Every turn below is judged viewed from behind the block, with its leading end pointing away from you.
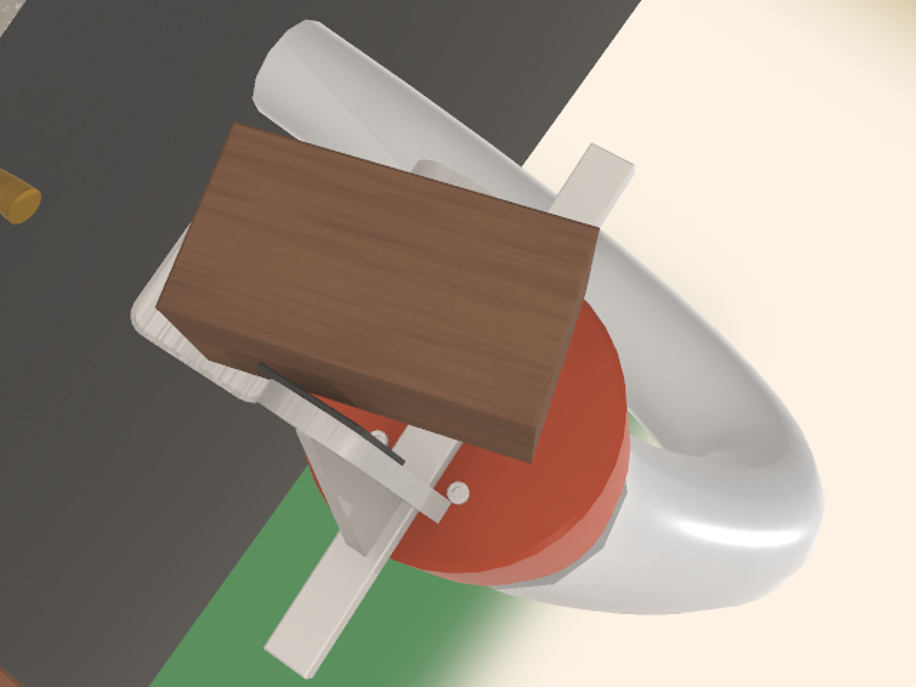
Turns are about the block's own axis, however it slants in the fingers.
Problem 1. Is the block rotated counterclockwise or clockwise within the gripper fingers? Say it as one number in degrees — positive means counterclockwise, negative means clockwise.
-15
